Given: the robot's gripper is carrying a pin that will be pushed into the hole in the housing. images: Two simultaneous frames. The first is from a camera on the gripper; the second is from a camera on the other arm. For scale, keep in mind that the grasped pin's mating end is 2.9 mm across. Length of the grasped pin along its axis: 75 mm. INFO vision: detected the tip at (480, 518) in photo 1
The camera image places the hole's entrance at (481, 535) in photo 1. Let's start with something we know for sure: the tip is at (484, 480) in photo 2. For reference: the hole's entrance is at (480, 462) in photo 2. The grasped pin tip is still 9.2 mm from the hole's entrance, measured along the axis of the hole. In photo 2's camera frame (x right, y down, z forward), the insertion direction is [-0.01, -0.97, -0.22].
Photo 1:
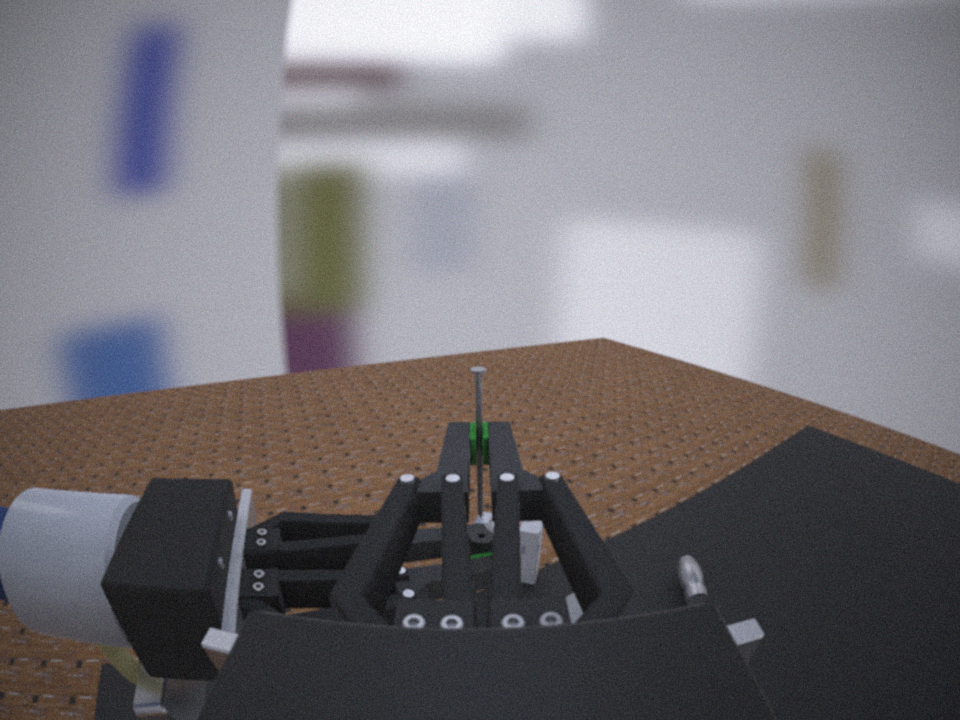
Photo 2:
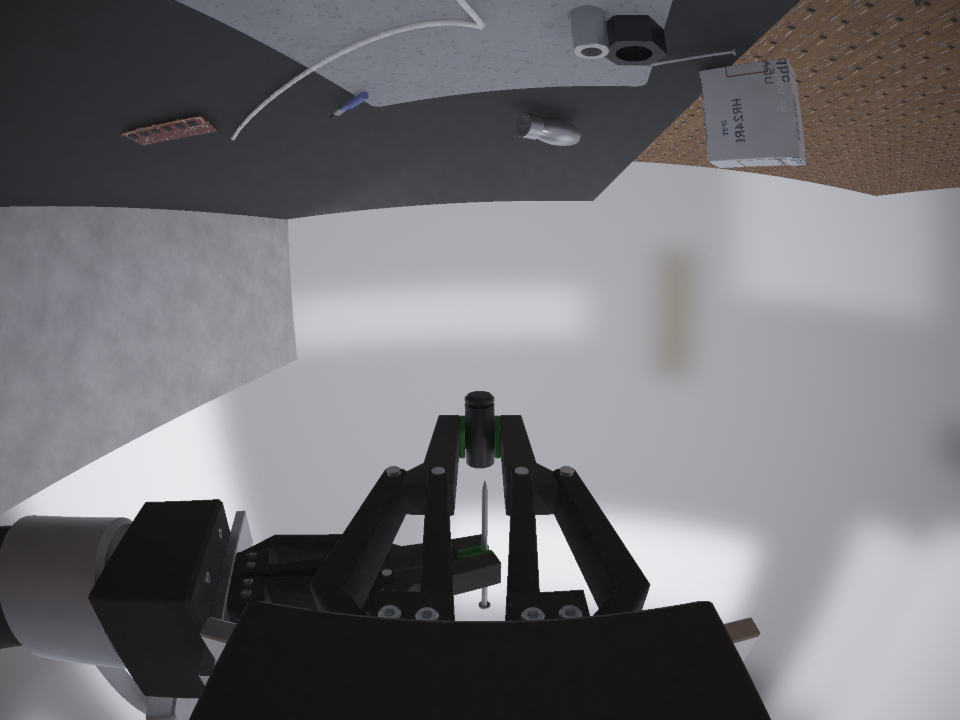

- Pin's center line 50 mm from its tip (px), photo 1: (478, 425)
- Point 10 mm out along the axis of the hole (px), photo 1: (481, 519)
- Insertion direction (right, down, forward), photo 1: [-0.02, 0.96, 0.26]
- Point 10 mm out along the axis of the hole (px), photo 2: (480, 482)
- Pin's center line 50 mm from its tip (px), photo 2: (484, 569)
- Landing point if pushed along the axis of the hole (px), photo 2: (484, 462)
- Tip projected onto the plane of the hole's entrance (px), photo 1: (480, 533)

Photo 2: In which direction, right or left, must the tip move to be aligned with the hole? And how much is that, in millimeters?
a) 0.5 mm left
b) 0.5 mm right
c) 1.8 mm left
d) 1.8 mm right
c

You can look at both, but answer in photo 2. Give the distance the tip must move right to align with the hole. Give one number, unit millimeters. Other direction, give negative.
-1.8

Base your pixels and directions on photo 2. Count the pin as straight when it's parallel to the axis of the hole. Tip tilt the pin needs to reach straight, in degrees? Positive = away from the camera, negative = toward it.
-2°

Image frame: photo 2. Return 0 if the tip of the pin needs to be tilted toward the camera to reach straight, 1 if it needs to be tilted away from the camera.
0

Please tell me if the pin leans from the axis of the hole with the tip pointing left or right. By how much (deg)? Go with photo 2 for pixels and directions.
Right, 1°

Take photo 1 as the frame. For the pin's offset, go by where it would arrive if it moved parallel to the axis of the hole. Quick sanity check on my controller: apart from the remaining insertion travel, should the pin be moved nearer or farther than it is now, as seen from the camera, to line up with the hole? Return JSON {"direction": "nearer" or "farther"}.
{"direction": "nearer"}

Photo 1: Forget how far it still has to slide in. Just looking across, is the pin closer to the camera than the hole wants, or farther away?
farther away

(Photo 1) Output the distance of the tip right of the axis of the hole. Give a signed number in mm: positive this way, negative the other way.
-0.5
